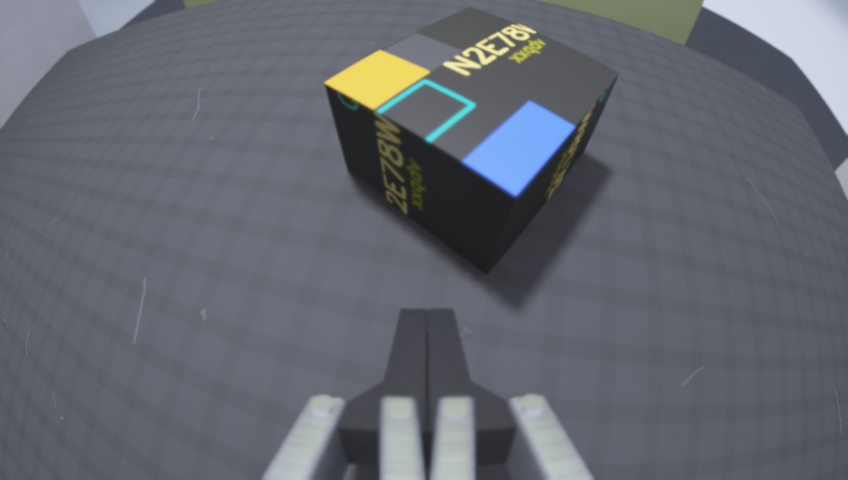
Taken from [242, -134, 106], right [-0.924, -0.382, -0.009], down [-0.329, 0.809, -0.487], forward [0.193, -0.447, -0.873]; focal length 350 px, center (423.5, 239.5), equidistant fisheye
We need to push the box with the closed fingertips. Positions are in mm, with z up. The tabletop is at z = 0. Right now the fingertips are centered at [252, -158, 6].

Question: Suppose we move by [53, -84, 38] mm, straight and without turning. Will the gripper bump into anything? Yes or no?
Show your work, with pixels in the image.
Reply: Path of the gripper's tip: [427, 328] to [380, 30]
Height above the table: 6 mm to 44 mm
After 34 mm, a finger hits the box at [432, 193].
Answer: Yes

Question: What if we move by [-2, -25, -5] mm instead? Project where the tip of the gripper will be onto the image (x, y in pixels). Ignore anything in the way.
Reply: [463, 265]

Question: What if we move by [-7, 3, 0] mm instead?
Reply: [447, 345]

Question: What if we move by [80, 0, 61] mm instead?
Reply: [130, 119]
